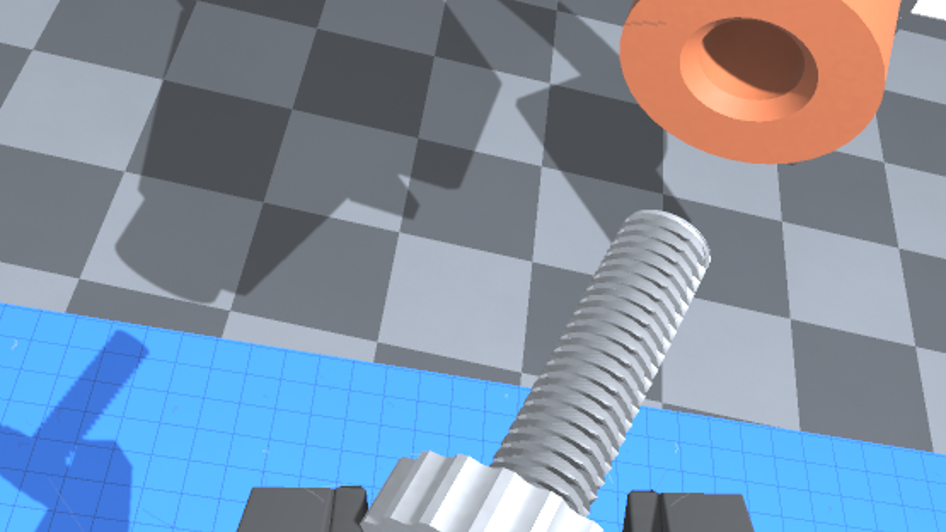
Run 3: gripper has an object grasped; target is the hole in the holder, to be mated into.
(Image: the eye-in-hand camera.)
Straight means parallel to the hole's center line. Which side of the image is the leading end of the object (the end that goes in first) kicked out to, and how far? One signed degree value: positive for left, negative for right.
-8.0°
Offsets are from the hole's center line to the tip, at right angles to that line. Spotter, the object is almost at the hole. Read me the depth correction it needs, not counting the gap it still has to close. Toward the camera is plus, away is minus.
+6 mm
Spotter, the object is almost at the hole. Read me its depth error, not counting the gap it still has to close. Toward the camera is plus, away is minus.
-6 mm
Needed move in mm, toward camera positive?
6 mm
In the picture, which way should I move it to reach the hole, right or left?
right
